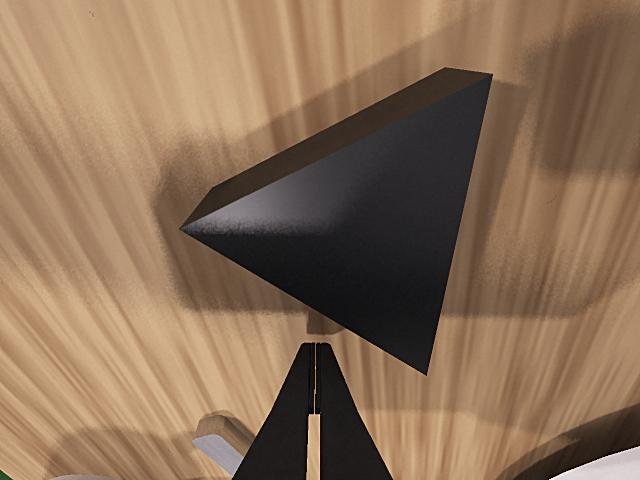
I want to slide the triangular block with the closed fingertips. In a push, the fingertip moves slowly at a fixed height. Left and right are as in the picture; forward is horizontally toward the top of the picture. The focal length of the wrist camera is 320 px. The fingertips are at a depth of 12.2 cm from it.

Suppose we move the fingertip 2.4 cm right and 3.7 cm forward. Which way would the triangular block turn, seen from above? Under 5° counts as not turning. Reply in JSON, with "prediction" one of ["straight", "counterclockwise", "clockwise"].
{"prediction": "counterclockwise"}

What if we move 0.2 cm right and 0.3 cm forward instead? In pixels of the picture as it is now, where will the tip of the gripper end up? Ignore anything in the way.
(319, 340)
